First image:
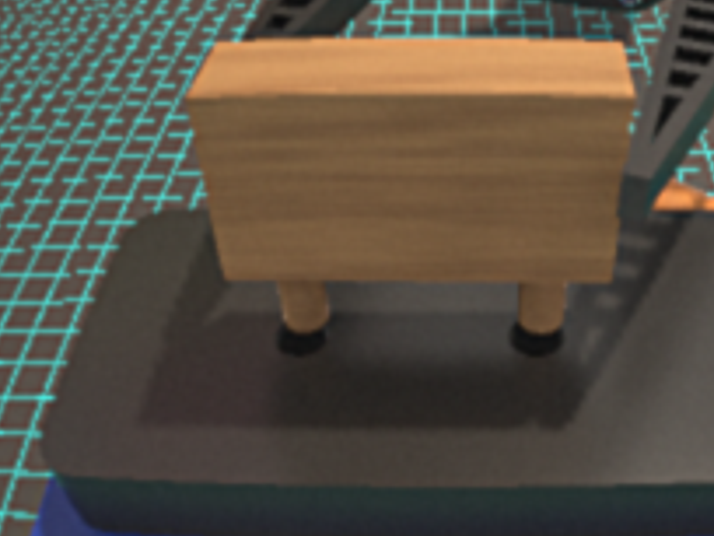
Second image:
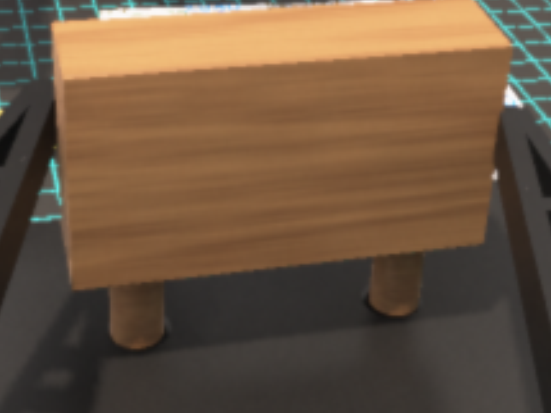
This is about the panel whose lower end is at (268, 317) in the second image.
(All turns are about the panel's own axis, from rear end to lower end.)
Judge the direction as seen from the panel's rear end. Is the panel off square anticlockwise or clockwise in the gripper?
Anticlockwise
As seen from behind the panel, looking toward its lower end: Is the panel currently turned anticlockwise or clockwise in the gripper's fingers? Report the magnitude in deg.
Anticlockwise, 15.8°
